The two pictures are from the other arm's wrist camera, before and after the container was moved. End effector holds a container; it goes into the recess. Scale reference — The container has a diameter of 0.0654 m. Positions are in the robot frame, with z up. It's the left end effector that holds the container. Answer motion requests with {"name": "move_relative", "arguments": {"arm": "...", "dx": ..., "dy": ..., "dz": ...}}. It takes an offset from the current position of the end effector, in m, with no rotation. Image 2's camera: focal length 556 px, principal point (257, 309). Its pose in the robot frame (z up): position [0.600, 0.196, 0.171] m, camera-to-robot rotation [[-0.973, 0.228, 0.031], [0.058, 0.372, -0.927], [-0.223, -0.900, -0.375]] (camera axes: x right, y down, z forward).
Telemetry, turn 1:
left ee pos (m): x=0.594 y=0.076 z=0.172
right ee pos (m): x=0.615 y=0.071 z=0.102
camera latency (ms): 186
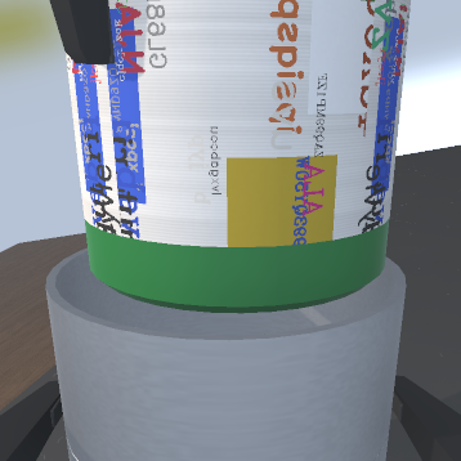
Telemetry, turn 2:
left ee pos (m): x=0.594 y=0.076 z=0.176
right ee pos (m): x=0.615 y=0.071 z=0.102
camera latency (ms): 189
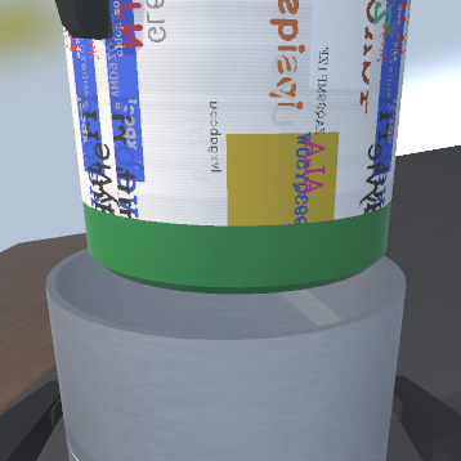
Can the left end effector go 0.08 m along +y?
{"name": "move_relative", "arguments": {"arm": "left", "dx": 0.000, "dy": 0.080, "dz": 0.000}}
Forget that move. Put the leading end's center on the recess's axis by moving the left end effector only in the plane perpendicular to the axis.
{"name": "move_relative", "arguments": {"arm": "left", "dx": 0.002, "dy": 0.003, "dz": 0.001}}
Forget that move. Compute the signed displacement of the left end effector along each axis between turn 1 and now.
x=0.000 y=0.000 z=0.004
